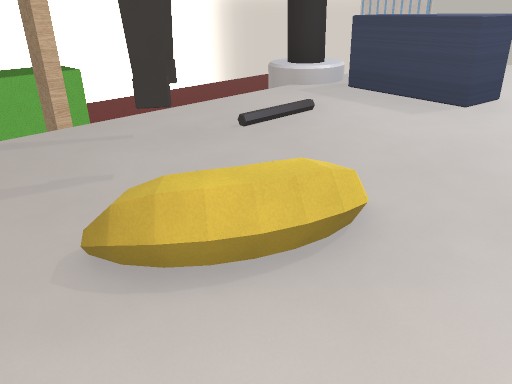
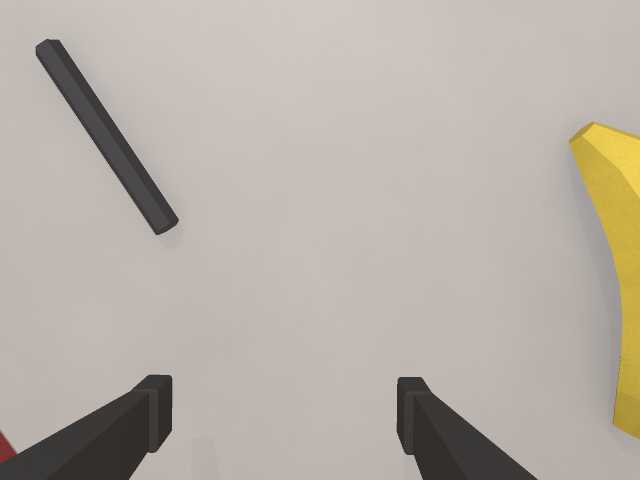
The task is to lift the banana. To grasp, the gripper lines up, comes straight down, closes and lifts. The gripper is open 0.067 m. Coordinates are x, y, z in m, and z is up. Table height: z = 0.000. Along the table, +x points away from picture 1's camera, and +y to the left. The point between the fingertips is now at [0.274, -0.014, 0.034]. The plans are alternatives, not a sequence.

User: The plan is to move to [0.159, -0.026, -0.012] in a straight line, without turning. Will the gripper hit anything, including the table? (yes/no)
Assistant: yes

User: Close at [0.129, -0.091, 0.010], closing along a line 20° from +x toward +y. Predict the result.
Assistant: A finger hits the banana on the way in.

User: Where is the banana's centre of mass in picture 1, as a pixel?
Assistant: [243, 210]

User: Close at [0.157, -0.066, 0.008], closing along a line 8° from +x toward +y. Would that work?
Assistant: Yes

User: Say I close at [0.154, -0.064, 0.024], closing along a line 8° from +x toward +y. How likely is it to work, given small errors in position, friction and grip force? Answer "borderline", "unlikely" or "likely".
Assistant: borderline

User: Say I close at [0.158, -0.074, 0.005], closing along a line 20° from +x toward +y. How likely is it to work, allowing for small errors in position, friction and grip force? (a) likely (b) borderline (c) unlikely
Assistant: a

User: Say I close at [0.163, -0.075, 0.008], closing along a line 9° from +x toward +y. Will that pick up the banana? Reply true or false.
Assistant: true

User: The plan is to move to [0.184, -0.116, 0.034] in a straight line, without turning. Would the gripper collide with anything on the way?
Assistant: No
